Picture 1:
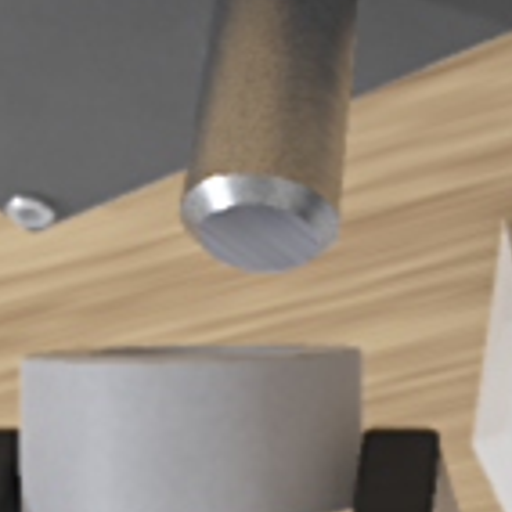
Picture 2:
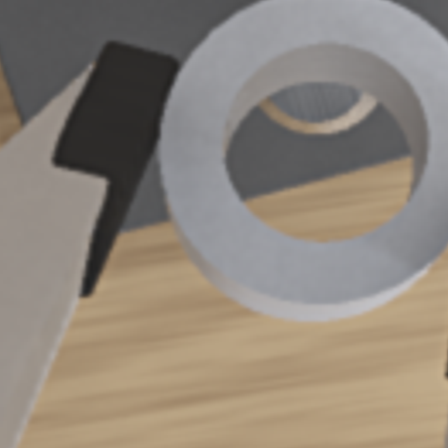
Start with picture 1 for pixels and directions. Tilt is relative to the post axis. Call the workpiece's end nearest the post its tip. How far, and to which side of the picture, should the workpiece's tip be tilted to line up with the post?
7.7° to the right
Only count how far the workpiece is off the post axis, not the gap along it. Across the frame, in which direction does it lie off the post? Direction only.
left
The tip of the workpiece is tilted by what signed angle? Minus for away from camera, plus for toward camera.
+32.7°
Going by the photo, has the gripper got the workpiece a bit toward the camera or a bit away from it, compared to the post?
A bit toward the camera, 3.5 mm.
